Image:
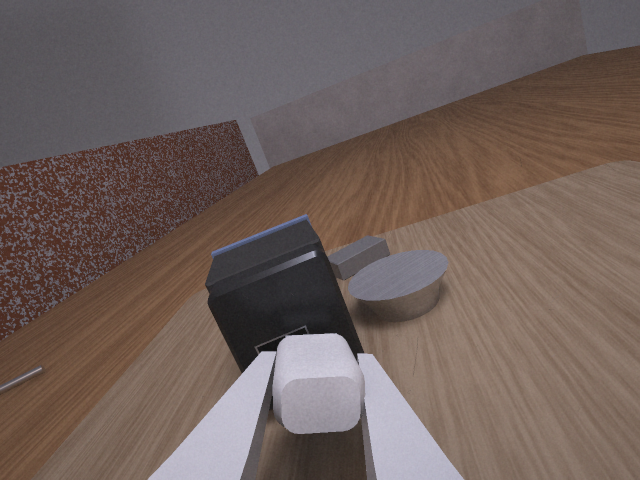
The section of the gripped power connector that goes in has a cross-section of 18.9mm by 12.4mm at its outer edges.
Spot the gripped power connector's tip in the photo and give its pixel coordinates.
(311, 350)

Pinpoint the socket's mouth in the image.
(287, 351)

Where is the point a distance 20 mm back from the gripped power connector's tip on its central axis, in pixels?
(314, 369)

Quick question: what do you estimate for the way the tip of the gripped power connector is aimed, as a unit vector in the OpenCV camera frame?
[-0.07, -0.02, 1.00]

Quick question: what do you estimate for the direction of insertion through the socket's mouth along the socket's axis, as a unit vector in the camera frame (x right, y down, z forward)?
[-0.16, -0.23, 0.96]

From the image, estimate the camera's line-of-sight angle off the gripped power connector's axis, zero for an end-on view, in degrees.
16.8

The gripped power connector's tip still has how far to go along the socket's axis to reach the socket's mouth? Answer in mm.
5.5 mm

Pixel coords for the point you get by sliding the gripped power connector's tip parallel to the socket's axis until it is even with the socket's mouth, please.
(309, 343)

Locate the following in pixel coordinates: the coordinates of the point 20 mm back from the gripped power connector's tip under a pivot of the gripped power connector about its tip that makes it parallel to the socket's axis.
(320, 381)

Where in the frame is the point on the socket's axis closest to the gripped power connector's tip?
(288, 358)

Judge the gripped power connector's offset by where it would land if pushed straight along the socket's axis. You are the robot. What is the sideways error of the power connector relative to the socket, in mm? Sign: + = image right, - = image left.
+9.0 mm

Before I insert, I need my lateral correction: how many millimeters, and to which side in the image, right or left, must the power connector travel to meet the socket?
9.0 mm, left

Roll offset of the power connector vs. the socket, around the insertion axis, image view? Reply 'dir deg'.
cw 20.3

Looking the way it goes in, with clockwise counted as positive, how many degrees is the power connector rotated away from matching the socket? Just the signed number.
+20.3

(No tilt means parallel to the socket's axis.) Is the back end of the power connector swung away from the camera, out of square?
No

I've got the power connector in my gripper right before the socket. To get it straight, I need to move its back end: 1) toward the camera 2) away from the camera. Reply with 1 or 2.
2

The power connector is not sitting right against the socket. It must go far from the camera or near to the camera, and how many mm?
Far from the camera, by 0.9 mm.

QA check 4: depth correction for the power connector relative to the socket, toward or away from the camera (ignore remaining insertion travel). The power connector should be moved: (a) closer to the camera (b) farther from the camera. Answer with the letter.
b

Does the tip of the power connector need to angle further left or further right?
Further left
